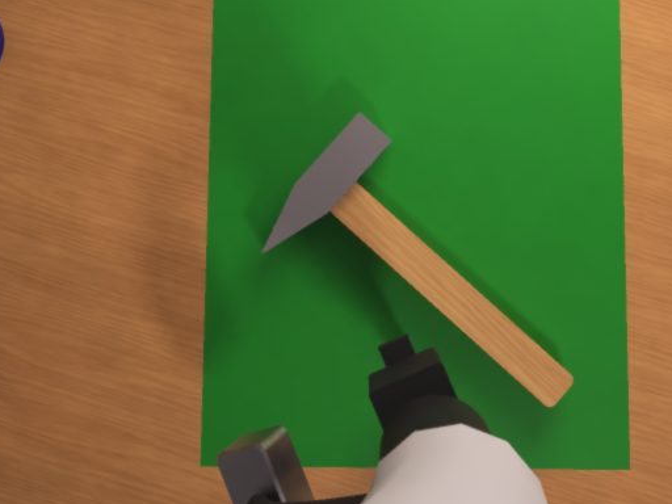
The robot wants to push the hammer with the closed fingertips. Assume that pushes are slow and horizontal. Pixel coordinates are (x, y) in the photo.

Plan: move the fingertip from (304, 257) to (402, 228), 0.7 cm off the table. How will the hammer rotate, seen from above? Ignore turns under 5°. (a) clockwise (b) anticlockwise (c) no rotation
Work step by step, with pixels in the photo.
In the photo, it goes mostly right.
The center of mass is at (343, 189).
The push's line passes below the center of mass.
Pushing right, below the center of mass, turns it counterclockwise.
Answer: b
